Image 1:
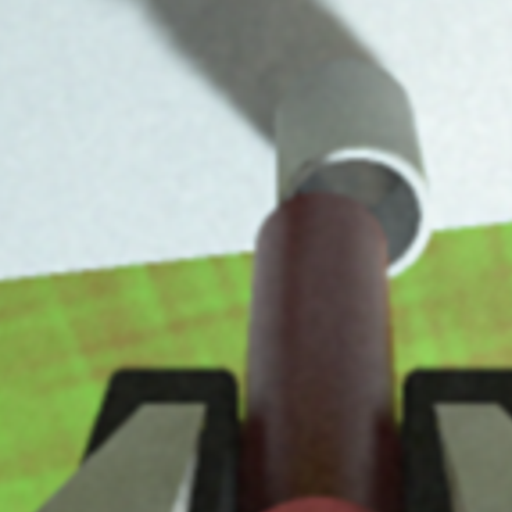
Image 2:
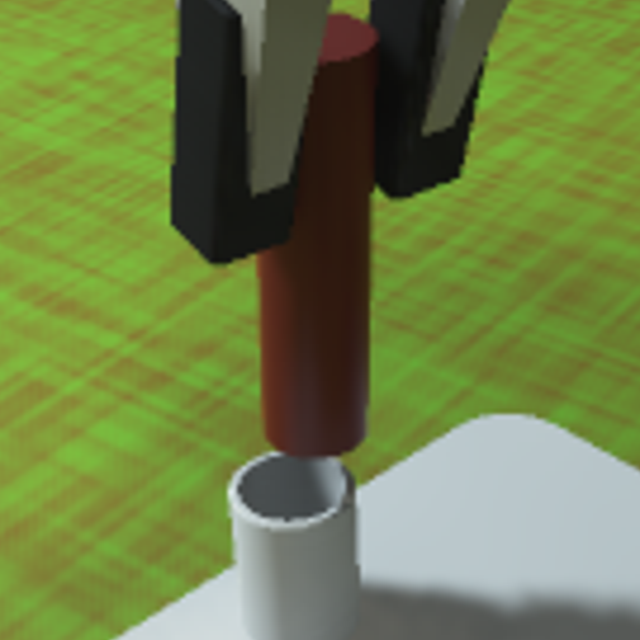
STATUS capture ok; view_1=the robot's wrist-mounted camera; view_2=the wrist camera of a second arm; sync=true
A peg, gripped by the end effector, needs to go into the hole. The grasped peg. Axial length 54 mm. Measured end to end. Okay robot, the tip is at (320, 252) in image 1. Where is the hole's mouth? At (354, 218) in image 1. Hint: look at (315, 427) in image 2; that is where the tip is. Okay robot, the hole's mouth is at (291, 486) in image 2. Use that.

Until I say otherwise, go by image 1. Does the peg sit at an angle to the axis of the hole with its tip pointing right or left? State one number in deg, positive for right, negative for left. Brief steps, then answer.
Tip at (320, 252)
30 mm back along its center line: (320, 406)
If it were straight, that would be at (330, 414)
The difference has a component of 9.3 px left
At about 11.25 px/mm, that's 9.3 / 11.25 = 0.8 mm
Its back end leans asin(0.8 / 30) = 2° that way, so its tip points right
=> 2

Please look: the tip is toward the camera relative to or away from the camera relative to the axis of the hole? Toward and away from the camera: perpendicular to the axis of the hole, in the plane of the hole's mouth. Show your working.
Image 1: tip at (320, 252), hole at (354, 218)
Image 2: tip at (315, 427), hole at (291, 486)
Let g be the gap along the axis, d the offset away from image 1's camera, and s the offset to the right in image 1
s ≈ -4.0 mm
In image 1 it looks 3.1 mm out along the axis: 0.46 g + 0.89 d + 0.02 s = 3.1
In image 2 it looks 7.6 mm out along the axis: 0.78 g + 0.5 d - 0.38 s = 7.6
Solving: g = 8.2 mm, d = -0.7 mm
=> toward

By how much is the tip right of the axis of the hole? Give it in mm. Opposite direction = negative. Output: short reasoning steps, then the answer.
Tip at (320, 252), hole at (354, 218)
Gap along the axis ≈ 8.3 mm
Pushed straight in, it lands at (318, 215)
Its miss has a component of 36.4 px left
Scale that way ≈ 9.22 px/mm
Offset = 36.4 / 9.22 = 3.9 mm
=> -3.9
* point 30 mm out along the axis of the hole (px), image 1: (370, 368)
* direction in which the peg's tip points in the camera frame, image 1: [0.00, -0.55, 0.84]
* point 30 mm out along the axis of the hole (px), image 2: (277, 295)
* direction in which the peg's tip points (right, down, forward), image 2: [-0.01, 0.75, 0.66]
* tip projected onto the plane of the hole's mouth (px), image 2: (318, 476)

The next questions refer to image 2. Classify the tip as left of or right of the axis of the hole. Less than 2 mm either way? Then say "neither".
right

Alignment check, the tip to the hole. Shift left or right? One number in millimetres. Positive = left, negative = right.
3.6

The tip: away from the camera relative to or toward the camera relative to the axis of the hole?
away

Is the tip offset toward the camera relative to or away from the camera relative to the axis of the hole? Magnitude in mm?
away, 1.8 mm
